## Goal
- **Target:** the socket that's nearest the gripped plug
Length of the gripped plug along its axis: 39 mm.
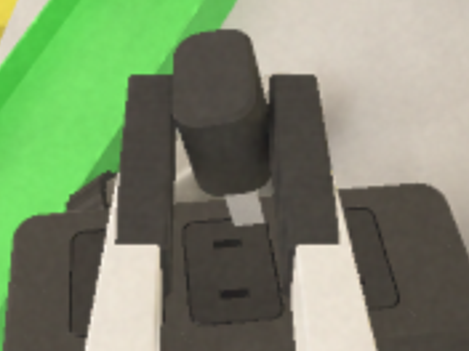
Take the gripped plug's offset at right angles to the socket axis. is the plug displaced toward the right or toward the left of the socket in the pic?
toward the right
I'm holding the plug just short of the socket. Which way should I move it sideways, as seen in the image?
Left.
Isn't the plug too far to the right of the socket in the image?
Yes
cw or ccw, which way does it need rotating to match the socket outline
ccw
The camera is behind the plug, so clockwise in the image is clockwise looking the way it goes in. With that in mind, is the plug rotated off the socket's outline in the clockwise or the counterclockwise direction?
It's rotated off in the clockwise direction.
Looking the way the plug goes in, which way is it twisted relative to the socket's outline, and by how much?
Clockwise, 5.8°
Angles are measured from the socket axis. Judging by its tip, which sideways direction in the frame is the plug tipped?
Right
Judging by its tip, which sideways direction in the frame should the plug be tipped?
Left
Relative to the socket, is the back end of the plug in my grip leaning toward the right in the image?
No
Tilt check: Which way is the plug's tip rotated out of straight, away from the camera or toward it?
The tip is rotated 1.6° away from the camera.
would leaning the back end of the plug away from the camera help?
yes
